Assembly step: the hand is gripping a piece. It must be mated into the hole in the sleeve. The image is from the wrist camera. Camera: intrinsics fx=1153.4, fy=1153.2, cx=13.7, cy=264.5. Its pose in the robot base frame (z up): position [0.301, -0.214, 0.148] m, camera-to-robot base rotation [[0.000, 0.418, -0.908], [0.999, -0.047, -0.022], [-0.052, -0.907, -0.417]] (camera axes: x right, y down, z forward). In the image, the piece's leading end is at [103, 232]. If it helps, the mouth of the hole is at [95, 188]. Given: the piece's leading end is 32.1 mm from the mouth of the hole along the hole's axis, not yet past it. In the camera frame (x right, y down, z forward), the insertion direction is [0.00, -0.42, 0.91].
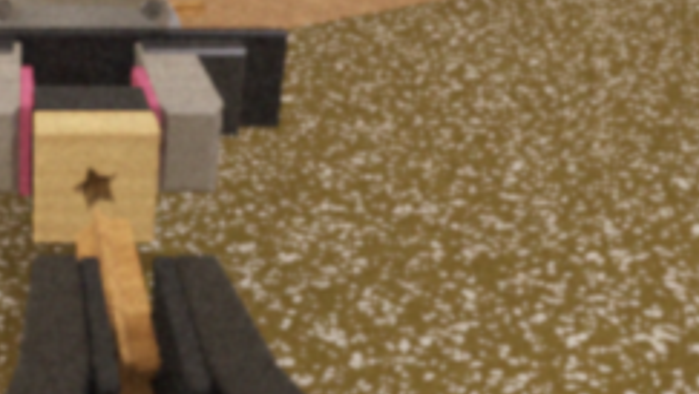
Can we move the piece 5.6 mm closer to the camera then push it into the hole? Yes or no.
No. That move goes the wrong way. Shift the piece 5.6 mm farther from the camera. Then push it straight in.
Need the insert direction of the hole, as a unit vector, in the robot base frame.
[-1.00, 0.00, 0.00]
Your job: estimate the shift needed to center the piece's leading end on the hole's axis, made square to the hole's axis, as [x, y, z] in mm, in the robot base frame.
[0.0, 0.8, -5.6]
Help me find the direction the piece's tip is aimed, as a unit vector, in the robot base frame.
[-1.00, 0.00, 0.00]
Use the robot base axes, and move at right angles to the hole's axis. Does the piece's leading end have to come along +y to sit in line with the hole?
yes
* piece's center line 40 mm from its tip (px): [128, 370]
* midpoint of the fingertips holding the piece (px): [123, 321]
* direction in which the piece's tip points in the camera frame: [0.00, -0.42, 0.91]
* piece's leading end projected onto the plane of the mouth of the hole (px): [90, 158]
